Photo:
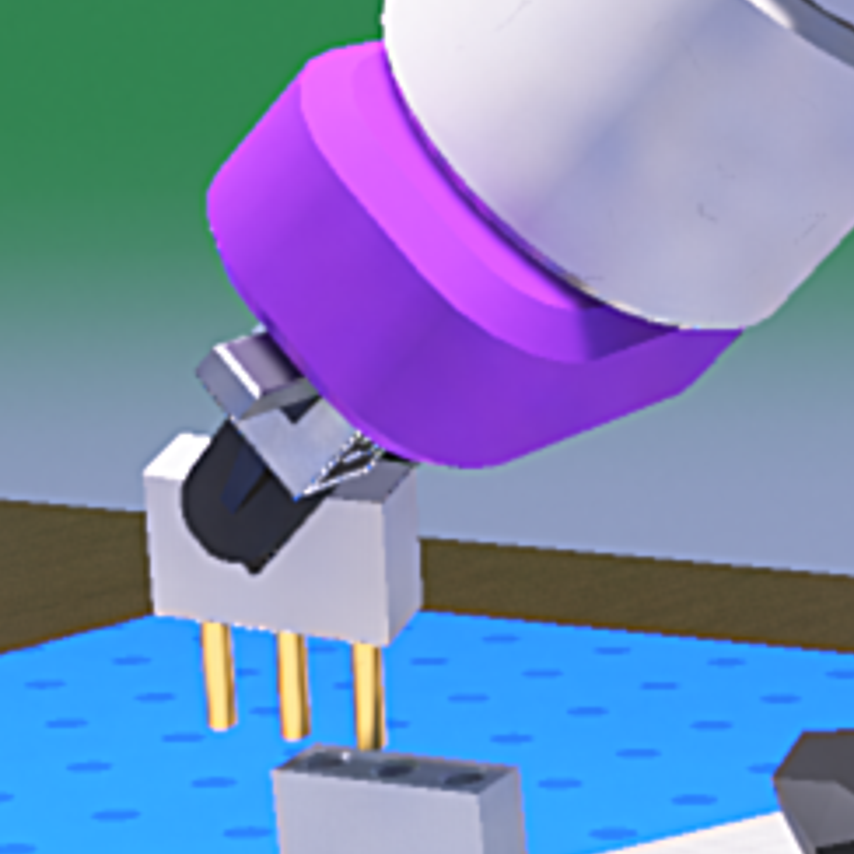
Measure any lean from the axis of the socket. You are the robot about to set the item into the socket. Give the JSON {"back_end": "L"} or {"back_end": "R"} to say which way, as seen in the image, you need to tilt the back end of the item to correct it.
{"back_end": "L"}
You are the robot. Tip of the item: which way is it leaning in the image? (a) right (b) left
b
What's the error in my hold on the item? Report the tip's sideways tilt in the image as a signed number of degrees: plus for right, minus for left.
-2°
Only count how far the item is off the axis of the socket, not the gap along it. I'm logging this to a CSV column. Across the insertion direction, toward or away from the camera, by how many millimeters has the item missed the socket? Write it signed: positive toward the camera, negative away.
-9.1
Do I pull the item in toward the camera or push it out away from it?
Pull it in toward the camera, 9.1 mm.
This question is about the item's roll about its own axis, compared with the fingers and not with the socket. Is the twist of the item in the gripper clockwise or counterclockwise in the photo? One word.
counterclockwise
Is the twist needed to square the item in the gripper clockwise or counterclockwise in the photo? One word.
clockwise
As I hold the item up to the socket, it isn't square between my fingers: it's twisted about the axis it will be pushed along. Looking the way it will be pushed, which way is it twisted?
Counterclockwise
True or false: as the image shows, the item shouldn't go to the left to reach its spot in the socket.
True
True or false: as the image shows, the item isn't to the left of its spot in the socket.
False
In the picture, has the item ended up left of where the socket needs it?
Yes
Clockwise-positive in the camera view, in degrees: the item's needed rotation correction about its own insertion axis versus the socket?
10°
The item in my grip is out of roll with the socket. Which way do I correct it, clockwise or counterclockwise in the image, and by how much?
Clockwise, by 10°.
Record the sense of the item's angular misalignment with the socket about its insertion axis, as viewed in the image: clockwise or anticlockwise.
anticlockwise
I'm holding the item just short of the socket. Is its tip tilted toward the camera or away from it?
Away from the camera.
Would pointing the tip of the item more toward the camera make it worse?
No
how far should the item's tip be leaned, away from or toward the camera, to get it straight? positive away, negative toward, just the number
-10°
